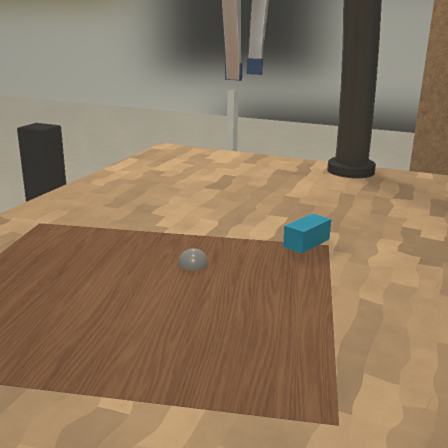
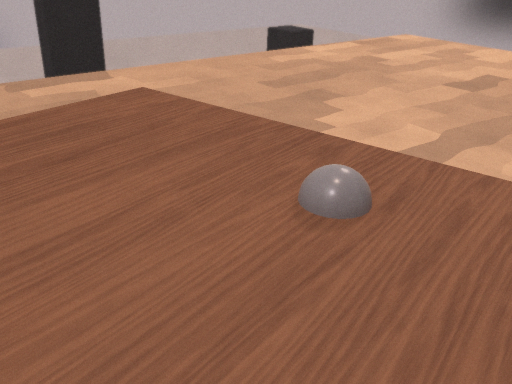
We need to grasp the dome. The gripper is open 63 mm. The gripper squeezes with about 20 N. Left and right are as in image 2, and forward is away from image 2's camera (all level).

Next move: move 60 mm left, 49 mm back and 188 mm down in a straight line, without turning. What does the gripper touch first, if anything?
Nothing
